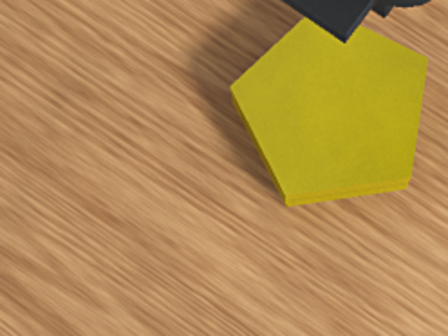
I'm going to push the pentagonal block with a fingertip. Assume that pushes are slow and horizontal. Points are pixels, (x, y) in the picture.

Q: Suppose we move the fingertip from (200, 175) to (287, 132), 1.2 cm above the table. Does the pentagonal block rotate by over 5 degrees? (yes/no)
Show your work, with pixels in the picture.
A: In the picture, it goes mostly right.
The center of mass is at (333, 111).
The push's line passes through the center of mass.
Pushing right, through the center of mass, slides it with almost no turn.
Answer: no
